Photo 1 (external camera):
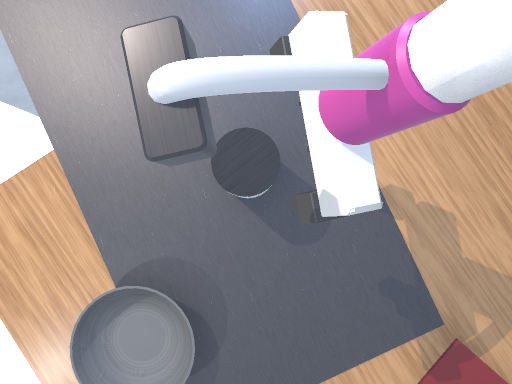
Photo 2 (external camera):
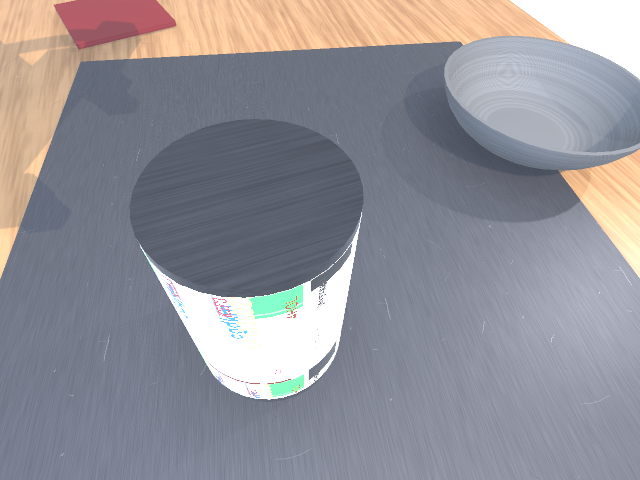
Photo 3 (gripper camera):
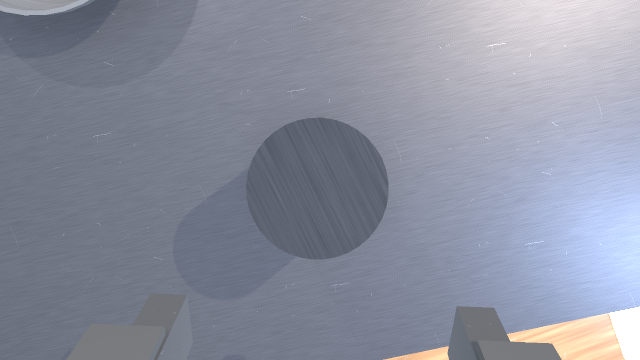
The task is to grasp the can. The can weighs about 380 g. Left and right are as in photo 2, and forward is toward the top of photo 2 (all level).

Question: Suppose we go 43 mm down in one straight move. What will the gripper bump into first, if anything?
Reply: Nothing
